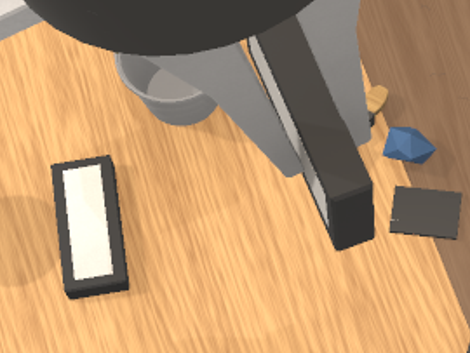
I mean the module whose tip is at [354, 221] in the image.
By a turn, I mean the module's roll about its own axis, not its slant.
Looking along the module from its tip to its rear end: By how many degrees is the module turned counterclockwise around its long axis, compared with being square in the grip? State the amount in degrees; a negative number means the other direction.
-10
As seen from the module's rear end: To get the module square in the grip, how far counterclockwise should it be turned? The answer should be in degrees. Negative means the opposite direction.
-10
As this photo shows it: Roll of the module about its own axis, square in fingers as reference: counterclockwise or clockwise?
Clockwise
